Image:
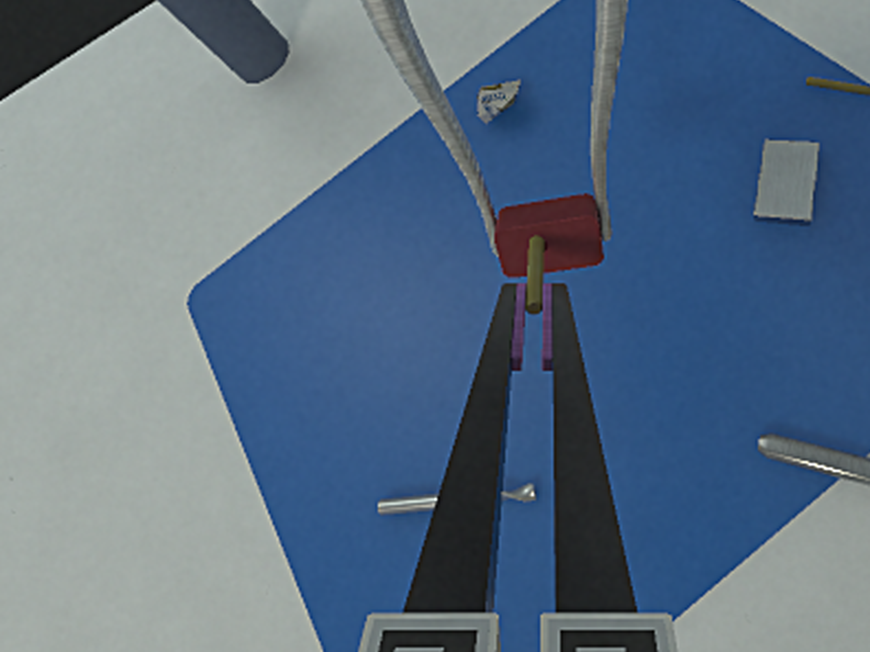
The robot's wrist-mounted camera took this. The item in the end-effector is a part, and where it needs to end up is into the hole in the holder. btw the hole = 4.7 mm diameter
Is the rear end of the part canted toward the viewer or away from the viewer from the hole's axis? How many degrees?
Toward, 1 degree

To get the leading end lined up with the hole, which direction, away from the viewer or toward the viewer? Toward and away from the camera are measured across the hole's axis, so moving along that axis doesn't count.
Away
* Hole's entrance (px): (540, 246)
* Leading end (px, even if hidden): (536, 241)
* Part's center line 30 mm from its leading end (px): (534, 295)
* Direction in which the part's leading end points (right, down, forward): [0.00, -0.49, 0.87]
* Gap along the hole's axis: 1 mm
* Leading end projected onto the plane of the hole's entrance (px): (536, 240)
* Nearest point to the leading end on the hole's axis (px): (540, 247)
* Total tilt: 1 degree
